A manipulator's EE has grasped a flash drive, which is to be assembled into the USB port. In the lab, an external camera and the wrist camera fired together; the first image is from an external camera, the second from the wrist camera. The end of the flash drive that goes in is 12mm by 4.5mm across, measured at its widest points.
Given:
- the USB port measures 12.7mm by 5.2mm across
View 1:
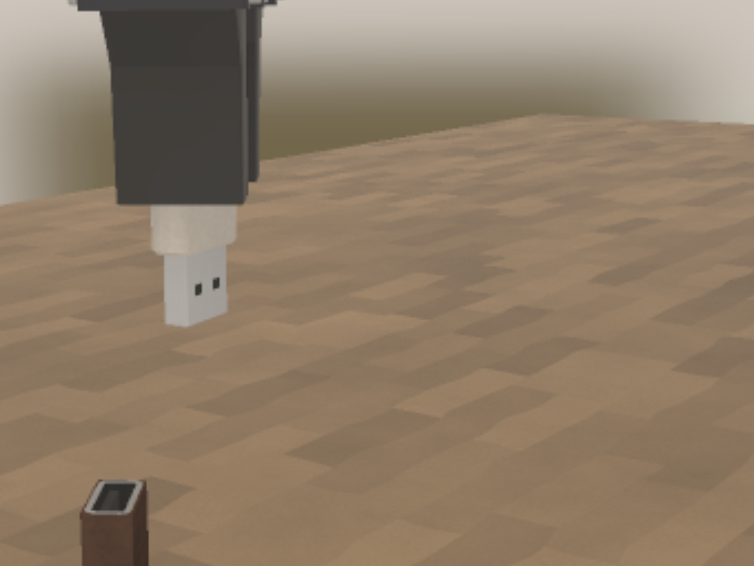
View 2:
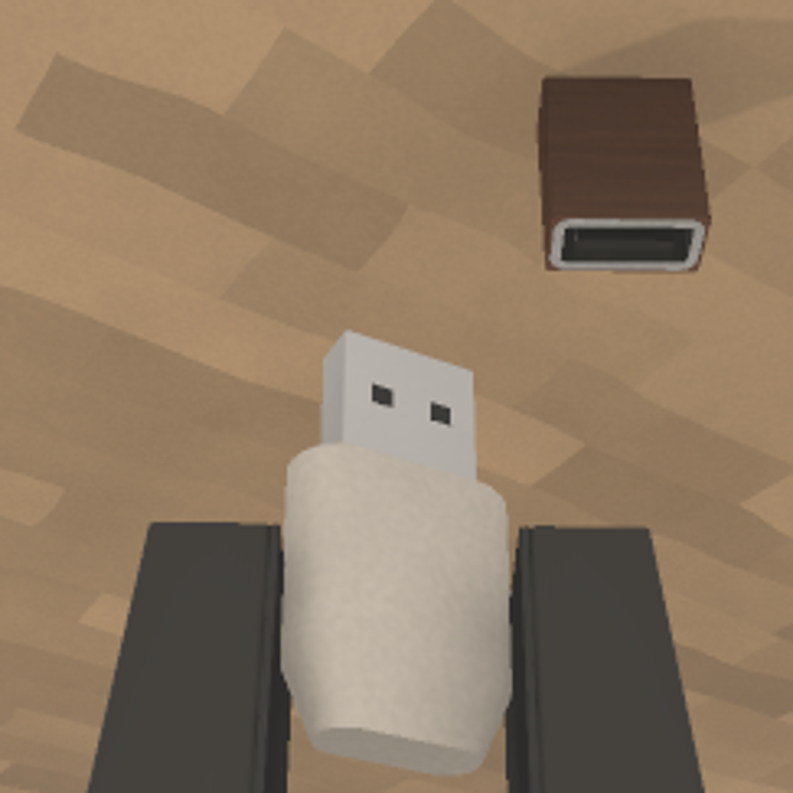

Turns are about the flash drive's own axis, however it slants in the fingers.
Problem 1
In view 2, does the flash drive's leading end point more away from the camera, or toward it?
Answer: Away
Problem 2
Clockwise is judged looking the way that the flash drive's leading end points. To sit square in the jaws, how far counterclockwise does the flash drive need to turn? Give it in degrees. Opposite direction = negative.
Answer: 27.5
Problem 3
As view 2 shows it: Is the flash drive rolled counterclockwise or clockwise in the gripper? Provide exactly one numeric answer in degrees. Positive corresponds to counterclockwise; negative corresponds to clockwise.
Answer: -27.5
